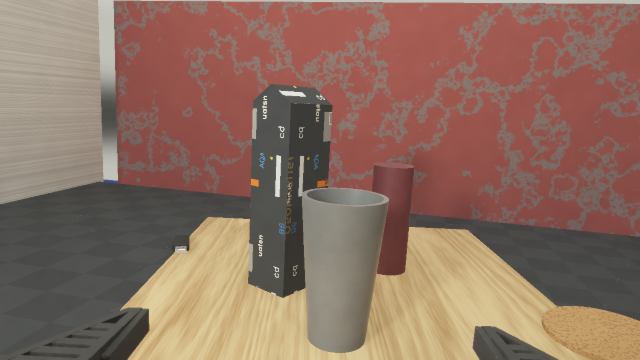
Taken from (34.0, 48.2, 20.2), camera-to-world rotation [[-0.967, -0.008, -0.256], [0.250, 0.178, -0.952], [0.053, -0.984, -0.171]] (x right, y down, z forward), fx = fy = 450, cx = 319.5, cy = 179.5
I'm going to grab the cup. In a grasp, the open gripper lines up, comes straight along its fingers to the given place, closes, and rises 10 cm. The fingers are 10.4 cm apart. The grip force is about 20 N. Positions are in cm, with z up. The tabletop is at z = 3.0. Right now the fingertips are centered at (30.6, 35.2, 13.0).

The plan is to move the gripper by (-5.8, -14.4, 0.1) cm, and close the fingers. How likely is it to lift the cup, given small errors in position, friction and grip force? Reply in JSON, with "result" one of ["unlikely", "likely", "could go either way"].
{"result": "unlikely"}

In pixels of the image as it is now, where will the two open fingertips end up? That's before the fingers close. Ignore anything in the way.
(267, 208) and (425, 217)
